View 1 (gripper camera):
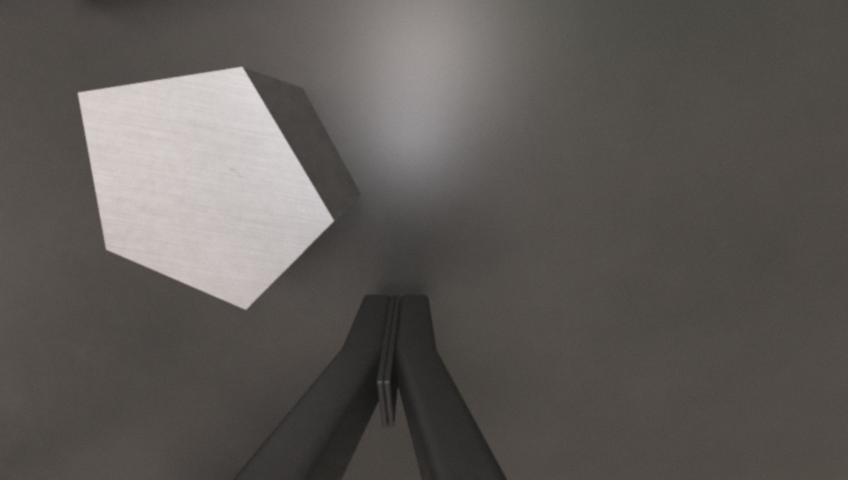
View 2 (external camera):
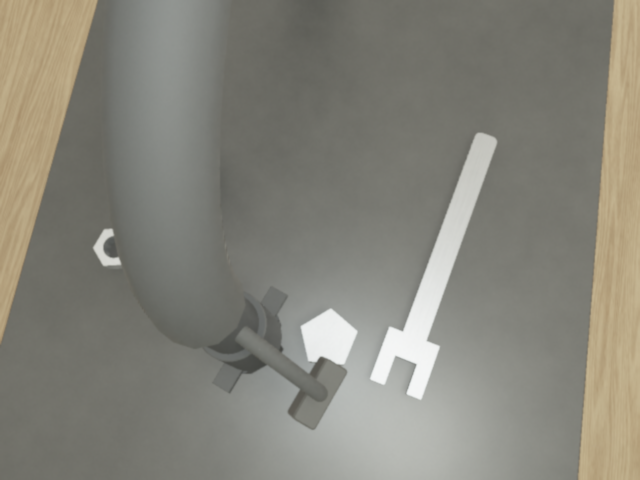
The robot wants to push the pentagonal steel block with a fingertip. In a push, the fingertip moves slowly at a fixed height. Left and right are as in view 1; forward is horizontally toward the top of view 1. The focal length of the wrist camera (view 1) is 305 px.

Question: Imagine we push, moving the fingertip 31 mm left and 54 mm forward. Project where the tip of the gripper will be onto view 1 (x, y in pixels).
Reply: (276, 142)

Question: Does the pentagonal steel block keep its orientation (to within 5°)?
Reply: No
